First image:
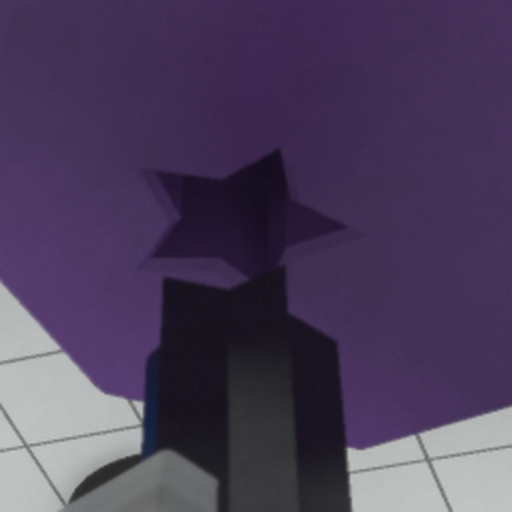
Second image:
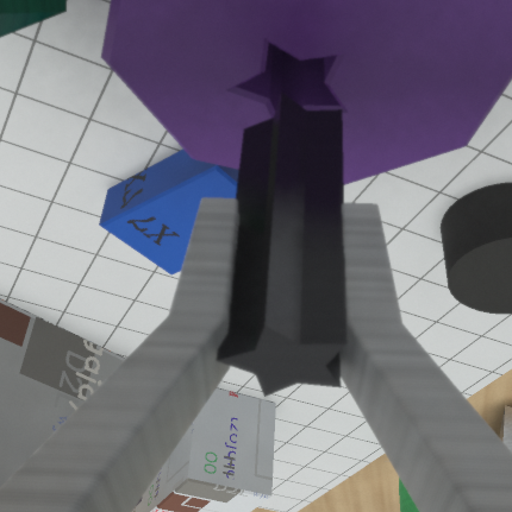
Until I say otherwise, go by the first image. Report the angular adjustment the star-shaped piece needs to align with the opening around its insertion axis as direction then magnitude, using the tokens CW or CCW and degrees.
CCW 7
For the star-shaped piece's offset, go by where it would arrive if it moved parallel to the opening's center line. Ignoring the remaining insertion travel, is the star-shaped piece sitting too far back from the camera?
Yes.
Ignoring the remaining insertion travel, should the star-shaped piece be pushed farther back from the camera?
No.
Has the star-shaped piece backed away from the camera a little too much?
Yes
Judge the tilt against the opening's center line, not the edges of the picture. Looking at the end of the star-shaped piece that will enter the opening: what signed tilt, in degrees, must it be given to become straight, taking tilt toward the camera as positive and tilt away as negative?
2°
